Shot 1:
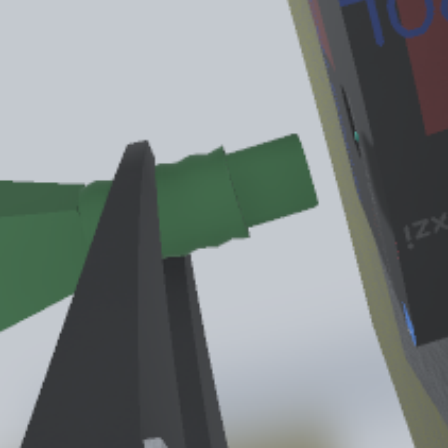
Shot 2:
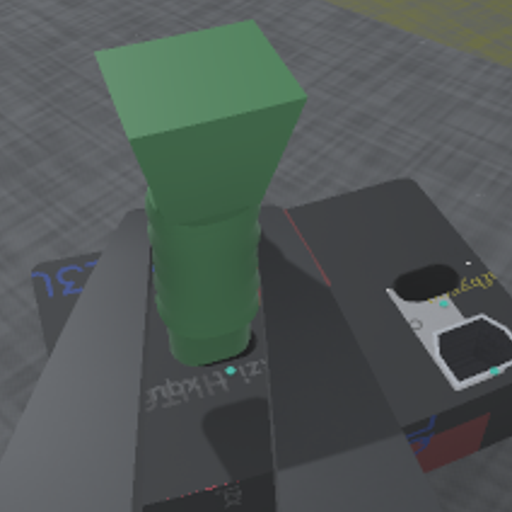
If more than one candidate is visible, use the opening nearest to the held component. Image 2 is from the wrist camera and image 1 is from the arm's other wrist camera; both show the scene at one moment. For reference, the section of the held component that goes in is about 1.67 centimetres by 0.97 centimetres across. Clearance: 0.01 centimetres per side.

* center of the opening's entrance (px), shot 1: [351, 122]
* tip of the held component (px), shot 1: [307, 169]
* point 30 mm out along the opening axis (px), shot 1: [215, 159]
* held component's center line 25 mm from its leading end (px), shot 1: [190, 204]
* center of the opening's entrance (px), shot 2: [219, 345]
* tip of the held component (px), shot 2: [210, 343]
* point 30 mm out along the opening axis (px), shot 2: [214, 252]
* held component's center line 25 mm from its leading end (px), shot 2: [205, 267]
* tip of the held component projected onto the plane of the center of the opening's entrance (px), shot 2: [212, 376]
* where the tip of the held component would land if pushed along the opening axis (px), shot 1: [362, 154]
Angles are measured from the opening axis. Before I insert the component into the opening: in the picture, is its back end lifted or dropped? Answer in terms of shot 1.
Dropped
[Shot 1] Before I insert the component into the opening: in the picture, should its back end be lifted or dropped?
Lifted
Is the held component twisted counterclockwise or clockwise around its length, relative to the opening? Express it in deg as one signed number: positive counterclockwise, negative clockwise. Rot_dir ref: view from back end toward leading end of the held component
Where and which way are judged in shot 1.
1.3
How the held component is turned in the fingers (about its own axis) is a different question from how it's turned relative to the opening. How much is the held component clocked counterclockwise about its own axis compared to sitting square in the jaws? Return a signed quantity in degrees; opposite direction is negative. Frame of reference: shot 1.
18.1
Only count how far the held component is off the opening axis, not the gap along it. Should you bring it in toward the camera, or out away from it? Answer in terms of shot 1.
Out away from it
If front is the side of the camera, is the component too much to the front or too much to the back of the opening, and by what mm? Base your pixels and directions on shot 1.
Too much to the front, 6 mm.
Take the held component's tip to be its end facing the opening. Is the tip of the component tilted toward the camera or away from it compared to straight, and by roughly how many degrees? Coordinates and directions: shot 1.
Away from the camera, 3.4°
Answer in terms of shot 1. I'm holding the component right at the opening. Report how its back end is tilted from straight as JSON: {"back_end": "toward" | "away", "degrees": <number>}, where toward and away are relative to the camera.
{"back_end": "toward", "degrees": 3.4}
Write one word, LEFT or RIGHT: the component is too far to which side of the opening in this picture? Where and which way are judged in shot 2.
LEFT
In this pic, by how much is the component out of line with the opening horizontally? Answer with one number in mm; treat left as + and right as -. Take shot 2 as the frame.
+2 mm
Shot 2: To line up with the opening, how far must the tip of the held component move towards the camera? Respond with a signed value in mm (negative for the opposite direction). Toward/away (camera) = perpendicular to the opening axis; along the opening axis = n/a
-9
